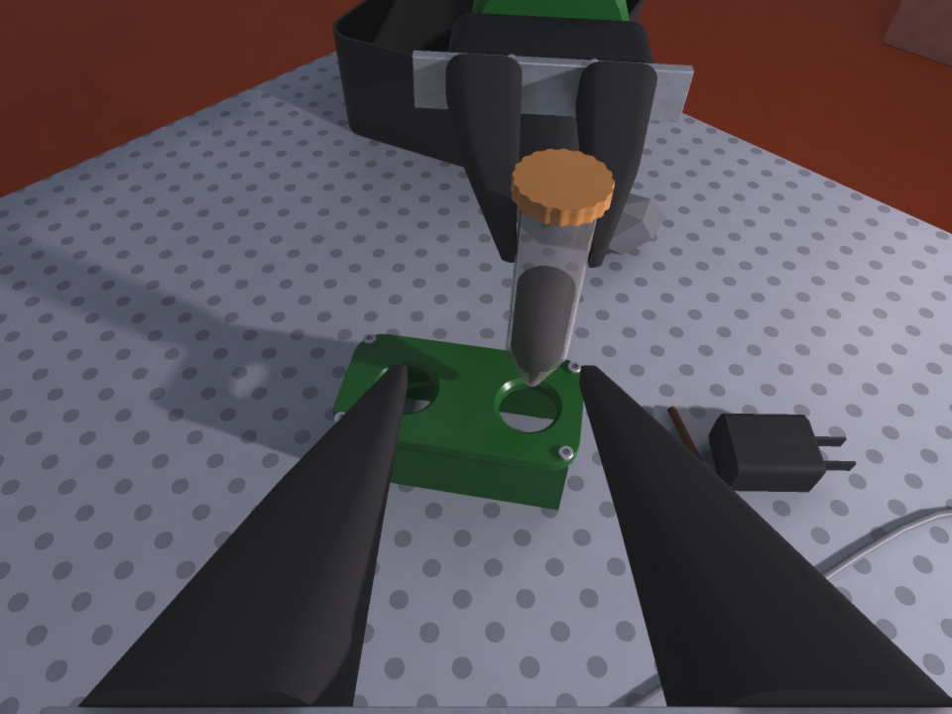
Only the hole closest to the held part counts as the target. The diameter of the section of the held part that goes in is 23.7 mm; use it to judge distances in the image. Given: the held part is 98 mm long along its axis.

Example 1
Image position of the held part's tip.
[531, 380]
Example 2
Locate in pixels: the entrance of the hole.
[528, 404]
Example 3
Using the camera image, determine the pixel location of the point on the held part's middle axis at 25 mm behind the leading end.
[537, 341]
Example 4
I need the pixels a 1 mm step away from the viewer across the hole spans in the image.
1.9
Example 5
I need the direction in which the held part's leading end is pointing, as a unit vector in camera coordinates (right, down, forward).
[-0.02, 0.63, 0.77]
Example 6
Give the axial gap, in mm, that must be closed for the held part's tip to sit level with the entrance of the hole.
15.5 mm
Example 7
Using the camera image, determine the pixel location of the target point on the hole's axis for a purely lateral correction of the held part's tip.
[530, 383]
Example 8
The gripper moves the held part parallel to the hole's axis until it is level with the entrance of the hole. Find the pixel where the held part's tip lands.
[529, 402]
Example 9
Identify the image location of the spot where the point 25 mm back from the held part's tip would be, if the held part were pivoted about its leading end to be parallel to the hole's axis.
[536, 341]
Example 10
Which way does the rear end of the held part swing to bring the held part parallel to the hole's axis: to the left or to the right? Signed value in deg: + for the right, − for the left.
-1
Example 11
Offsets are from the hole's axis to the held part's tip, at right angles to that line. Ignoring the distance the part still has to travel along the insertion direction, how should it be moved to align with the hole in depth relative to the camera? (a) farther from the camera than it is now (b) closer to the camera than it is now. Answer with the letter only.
b
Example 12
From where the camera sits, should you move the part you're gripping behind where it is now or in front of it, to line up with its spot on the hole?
In front
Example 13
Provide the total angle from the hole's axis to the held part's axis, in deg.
2°
